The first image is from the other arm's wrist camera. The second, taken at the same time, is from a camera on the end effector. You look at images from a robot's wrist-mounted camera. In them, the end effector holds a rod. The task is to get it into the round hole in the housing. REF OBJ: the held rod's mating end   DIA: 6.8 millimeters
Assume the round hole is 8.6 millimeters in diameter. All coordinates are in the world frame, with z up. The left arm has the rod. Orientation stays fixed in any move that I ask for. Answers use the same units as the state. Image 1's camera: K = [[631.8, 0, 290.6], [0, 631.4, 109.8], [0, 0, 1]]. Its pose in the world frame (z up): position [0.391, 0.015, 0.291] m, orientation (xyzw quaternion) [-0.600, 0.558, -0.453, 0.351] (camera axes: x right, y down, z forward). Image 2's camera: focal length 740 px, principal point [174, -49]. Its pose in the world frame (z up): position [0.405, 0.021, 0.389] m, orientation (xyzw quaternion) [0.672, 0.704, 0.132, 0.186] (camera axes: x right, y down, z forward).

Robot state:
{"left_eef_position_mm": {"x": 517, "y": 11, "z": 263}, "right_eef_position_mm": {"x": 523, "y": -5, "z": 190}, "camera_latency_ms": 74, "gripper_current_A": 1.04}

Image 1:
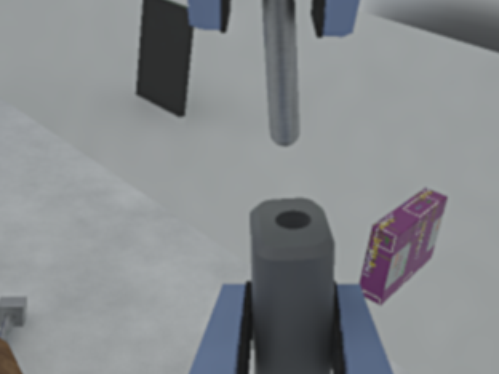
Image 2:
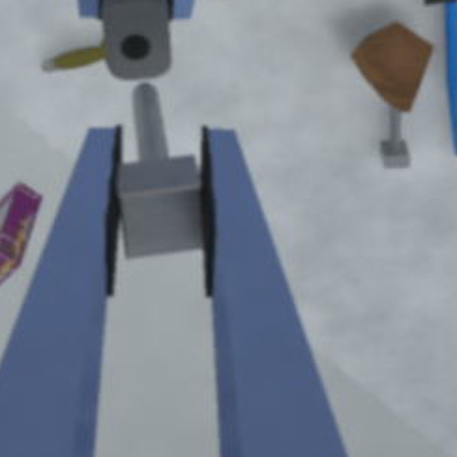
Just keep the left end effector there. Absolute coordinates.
{"x": 517, "y": 11, "z": 263}
